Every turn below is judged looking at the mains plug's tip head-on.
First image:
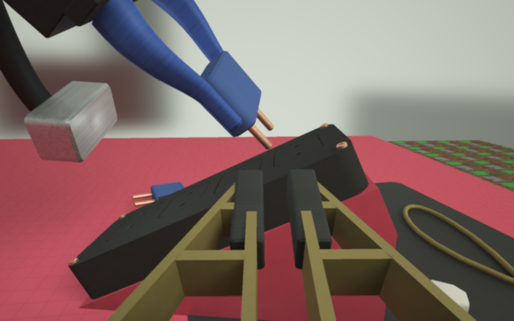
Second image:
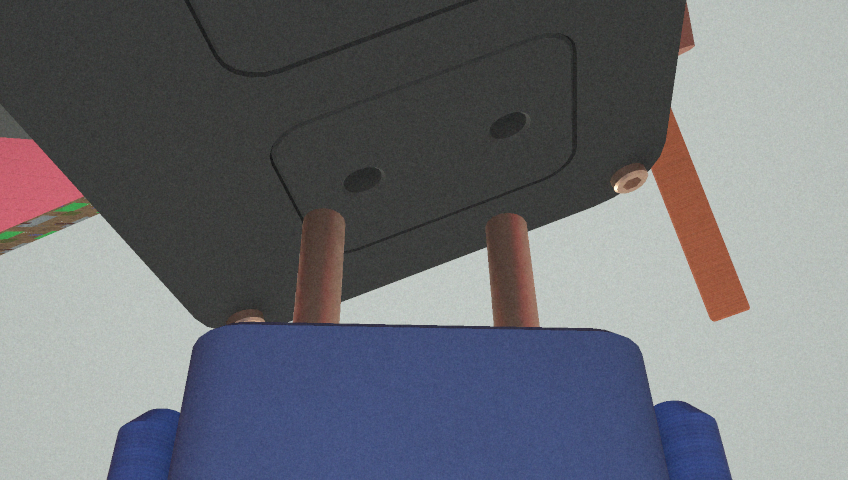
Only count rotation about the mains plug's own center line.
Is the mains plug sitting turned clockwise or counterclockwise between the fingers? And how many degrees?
counterclockwise, 3°
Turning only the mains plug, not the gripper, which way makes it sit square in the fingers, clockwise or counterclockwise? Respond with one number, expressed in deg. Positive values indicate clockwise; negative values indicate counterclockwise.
+3
